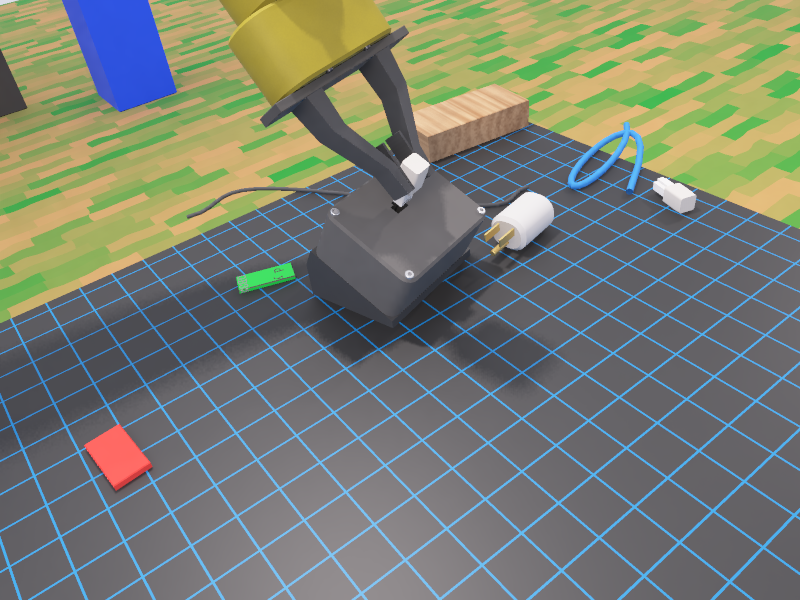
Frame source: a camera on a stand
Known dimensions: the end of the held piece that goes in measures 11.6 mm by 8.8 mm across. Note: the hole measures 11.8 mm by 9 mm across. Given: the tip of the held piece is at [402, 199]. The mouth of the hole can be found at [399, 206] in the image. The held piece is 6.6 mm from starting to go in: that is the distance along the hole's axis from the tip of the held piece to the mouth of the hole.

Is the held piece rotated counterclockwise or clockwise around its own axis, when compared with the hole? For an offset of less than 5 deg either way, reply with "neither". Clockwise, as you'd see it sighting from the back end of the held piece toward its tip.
neither

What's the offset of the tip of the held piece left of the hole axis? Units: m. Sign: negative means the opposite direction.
0.0000

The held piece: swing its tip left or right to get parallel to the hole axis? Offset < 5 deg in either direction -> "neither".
neither

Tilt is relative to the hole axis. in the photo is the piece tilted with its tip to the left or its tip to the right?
right

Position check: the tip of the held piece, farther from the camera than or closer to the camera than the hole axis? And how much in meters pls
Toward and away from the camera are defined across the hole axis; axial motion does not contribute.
farther, 0.0001 m
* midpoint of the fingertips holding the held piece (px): [415, 186]
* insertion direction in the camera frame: [-0.28, 0.54, 0.80]
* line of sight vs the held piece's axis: 42 deg
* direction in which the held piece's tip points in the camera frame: [-0.24, 0.51, 0.83]
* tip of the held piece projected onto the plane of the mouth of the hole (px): [399, 206]
